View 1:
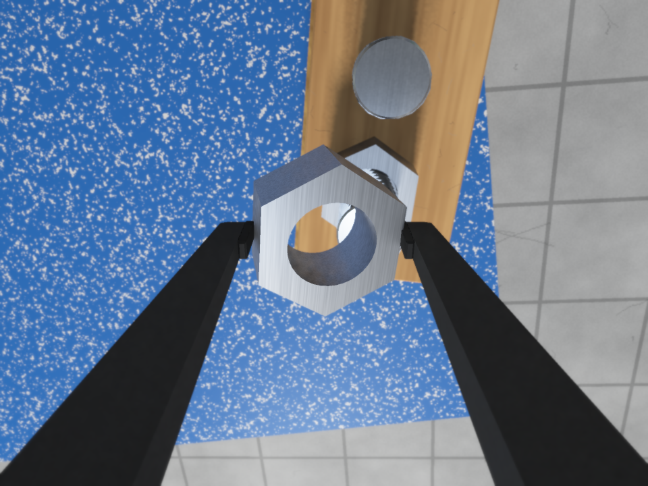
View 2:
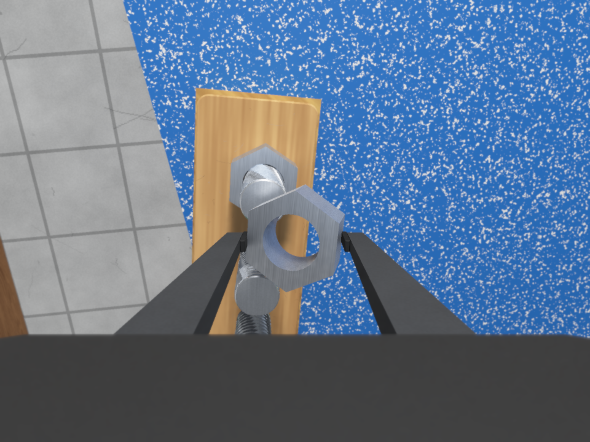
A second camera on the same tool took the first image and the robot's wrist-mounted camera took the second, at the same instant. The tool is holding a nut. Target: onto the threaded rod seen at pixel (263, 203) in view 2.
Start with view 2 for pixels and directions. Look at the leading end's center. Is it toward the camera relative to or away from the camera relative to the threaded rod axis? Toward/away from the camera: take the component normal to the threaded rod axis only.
away

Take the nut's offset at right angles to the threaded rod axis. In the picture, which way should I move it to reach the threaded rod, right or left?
left

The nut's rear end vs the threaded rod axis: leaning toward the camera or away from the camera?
toward

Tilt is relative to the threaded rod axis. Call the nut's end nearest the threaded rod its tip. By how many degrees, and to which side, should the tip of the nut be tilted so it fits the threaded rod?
16° to the left

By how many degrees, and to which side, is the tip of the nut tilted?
16° to the right
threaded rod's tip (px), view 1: [370, 235]
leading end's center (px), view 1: [316, 216]
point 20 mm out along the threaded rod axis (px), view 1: [372, 260]
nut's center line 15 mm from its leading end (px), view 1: [328, 237]
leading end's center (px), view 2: [301, 231]
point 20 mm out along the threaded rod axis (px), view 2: [263, 213]
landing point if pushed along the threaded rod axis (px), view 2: [298, 223]
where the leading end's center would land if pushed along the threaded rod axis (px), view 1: [320, 203]
